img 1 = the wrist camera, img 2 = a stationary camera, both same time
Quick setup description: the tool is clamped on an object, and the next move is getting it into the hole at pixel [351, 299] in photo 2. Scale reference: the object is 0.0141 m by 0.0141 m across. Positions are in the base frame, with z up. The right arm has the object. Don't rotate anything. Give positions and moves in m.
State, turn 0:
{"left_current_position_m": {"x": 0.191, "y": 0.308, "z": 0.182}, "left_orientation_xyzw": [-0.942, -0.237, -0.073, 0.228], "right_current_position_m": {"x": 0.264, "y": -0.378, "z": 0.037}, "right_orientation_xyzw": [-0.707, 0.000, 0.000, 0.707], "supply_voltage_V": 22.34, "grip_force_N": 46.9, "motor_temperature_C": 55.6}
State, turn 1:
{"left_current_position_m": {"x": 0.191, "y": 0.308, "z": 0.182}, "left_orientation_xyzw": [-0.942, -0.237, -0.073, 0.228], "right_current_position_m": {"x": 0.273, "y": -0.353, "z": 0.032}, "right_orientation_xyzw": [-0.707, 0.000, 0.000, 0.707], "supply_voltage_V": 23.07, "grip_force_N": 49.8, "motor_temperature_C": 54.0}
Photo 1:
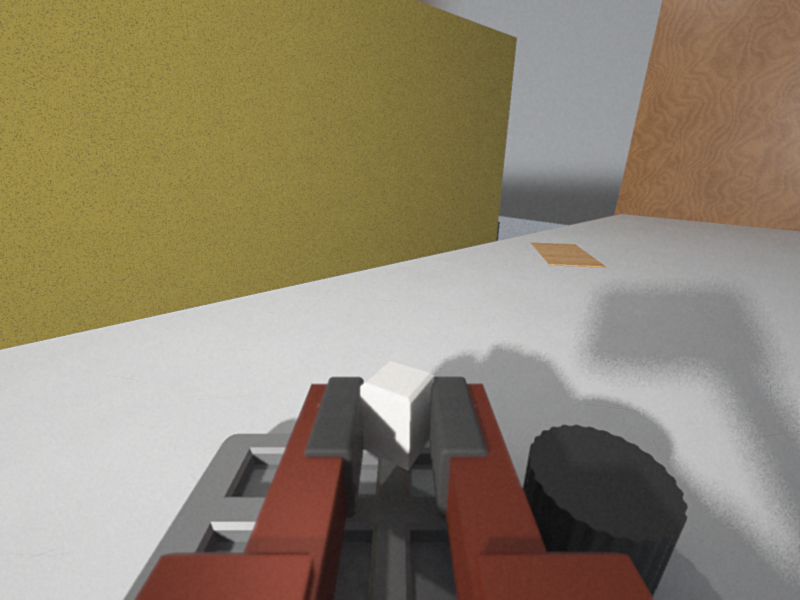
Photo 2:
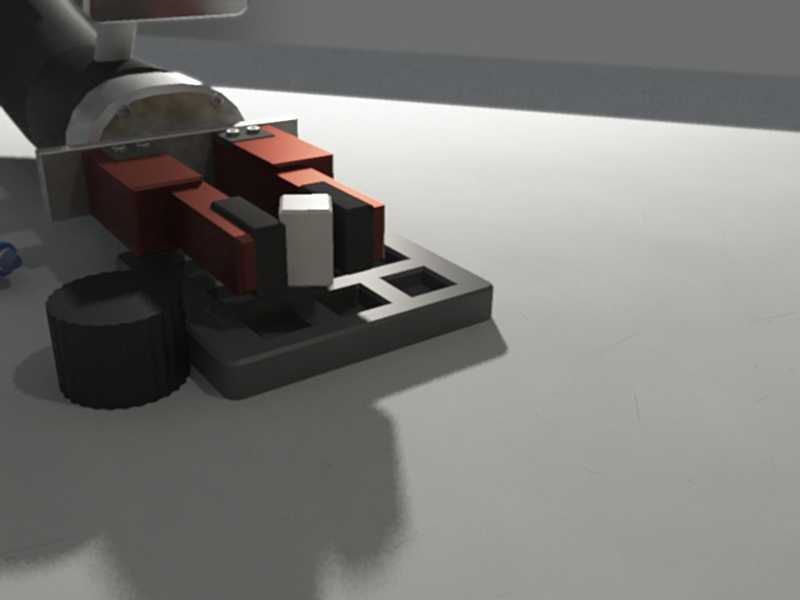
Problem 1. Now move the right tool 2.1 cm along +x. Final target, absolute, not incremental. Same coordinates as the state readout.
{"x": 0.294, "y": -0.353, "z": 0.032}
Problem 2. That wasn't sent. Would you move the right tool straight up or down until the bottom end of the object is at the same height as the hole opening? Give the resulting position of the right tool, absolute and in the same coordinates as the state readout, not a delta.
{"x": 0.273, "y": -0.353, "z": 0.022}
